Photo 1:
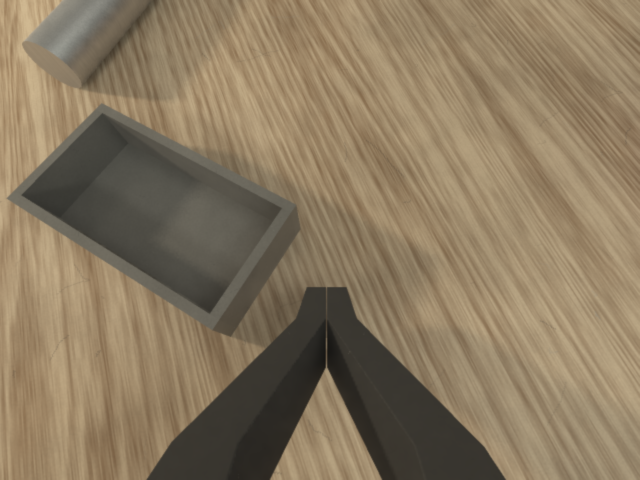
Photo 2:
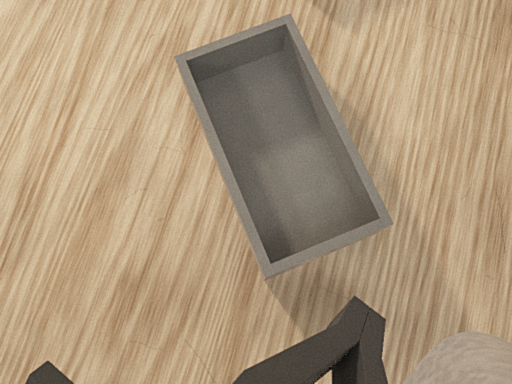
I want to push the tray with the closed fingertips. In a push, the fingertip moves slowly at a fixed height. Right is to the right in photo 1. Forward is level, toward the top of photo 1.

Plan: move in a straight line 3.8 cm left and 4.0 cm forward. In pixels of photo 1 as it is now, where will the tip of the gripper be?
[234, 213]

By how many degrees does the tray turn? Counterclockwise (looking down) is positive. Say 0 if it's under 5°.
16

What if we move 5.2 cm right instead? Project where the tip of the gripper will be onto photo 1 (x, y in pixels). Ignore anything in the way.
[464, 308]

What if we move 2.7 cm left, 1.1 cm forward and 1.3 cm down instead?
[263, 288]

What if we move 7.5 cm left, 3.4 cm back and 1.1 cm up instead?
[90, 410]
